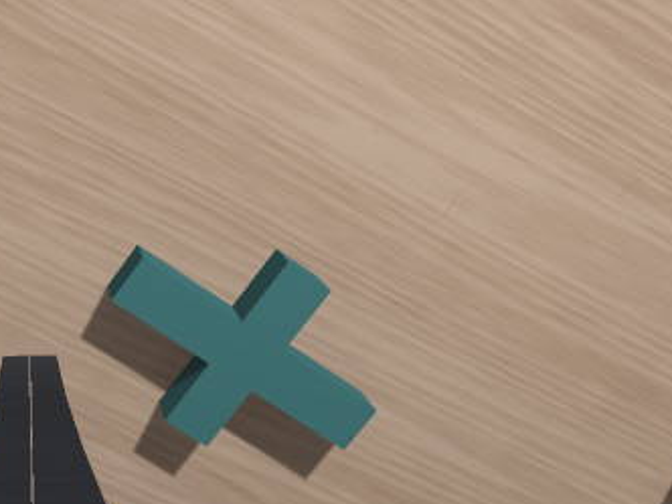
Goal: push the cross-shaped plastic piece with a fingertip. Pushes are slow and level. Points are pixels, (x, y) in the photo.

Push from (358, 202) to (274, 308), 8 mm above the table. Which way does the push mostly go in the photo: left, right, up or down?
down

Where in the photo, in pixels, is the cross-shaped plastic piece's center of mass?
(241, 348)

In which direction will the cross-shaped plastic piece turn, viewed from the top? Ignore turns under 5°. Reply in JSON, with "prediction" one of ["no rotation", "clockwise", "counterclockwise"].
{"prediction": "no rotation"}
